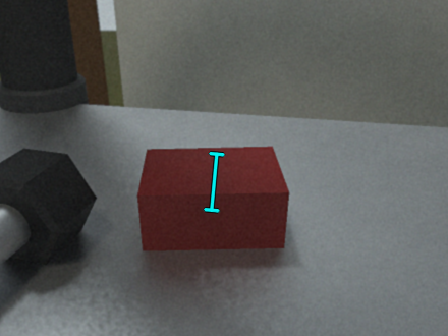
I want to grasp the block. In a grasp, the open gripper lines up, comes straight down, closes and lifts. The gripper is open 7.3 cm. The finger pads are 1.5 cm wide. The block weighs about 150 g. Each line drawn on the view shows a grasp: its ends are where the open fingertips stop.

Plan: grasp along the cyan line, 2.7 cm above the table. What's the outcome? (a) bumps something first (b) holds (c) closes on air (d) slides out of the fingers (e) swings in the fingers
b
